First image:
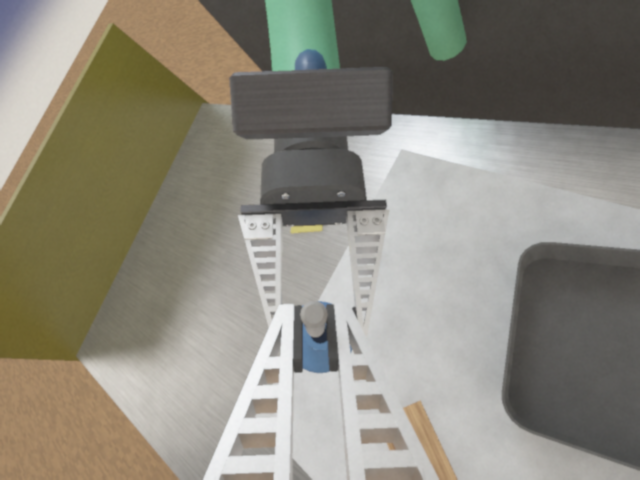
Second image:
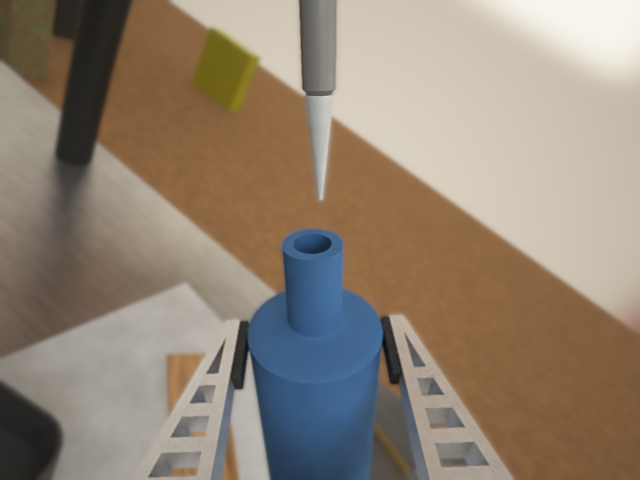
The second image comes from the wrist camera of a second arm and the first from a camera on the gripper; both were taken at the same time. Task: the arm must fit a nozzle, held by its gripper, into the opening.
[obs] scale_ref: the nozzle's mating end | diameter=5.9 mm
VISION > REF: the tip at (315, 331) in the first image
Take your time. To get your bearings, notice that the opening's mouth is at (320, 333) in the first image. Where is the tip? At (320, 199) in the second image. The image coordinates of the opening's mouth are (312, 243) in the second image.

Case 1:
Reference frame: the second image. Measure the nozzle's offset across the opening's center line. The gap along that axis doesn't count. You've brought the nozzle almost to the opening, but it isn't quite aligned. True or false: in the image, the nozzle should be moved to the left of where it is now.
True

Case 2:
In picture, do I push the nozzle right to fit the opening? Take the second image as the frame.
No
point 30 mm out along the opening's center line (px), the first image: (321, 328)
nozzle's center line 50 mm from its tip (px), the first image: (314, 321)
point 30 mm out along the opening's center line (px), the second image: (308, 117)
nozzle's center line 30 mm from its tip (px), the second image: (318, 52)
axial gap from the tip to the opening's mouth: 11.7 mm
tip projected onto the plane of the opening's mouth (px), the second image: (321, 243)
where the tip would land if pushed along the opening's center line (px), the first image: (315, 333)
